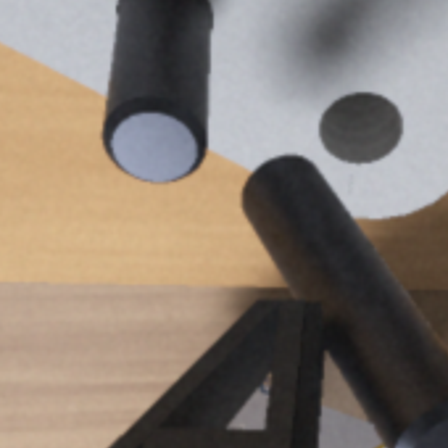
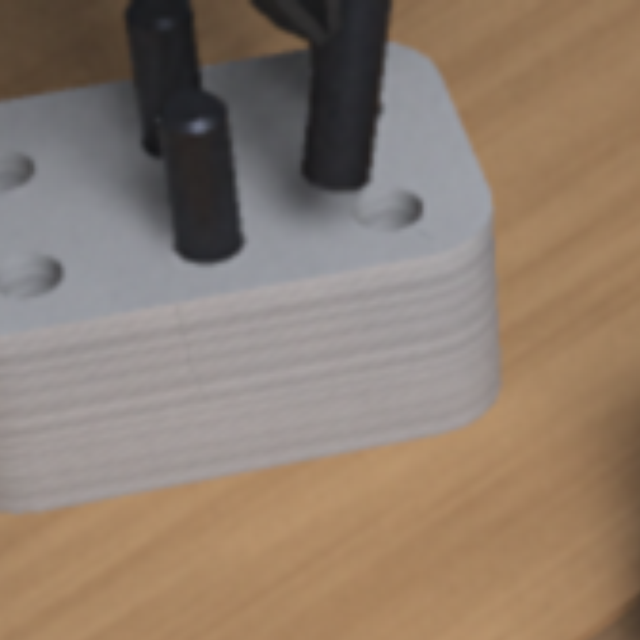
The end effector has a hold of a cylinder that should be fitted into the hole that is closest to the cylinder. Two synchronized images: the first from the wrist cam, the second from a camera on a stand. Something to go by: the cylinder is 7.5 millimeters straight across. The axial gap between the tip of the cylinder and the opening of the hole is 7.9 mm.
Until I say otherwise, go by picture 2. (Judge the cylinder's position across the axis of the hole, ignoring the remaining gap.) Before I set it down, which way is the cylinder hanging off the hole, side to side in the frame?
Left

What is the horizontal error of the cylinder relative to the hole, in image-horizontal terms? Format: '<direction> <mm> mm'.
left 5.4 mm

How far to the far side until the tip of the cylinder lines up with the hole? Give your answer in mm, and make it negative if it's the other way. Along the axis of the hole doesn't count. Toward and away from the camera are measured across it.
5.5

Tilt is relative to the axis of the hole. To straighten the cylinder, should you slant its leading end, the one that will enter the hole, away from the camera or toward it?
away

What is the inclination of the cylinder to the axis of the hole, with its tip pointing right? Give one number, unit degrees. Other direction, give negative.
-12

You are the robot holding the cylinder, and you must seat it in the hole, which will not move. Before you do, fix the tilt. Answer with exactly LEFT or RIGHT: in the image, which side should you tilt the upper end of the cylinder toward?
LEFT
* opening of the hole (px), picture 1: [361, 129]
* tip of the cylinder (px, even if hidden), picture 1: [278, 187]
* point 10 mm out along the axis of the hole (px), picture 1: [369, 200]
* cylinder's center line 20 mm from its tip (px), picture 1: [374, 333]
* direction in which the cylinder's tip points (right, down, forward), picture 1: [-0.41, -0.68, 0.60]
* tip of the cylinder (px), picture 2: [334, 183]
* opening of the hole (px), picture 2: [387, 209]
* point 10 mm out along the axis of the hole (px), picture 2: [381, 132]
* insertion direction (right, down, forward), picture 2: [0.04, 0.67, 0.74]
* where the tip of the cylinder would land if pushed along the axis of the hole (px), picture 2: [340, 244]
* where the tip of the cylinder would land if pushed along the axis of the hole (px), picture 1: [276, 132]
